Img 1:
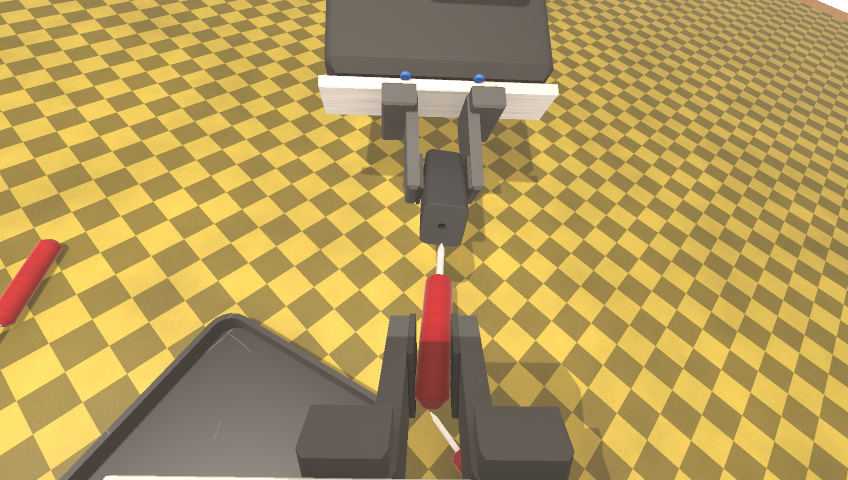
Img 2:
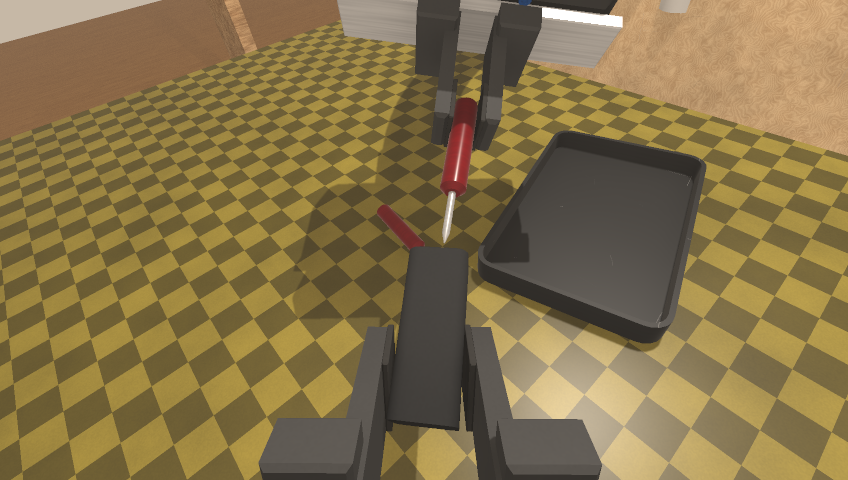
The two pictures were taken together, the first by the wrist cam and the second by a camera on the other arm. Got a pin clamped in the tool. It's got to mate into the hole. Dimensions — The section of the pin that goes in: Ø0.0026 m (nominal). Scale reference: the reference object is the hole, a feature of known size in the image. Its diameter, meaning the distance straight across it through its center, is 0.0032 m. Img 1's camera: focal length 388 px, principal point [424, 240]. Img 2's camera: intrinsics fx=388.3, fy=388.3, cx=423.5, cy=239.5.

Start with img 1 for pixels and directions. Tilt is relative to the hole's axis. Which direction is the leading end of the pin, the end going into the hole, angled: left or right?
right
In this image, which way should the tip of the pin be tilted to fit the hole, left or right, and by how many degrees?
Left, 3 degrees
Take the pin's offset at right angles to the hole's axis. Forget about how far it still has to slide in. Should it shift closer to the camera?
Yes
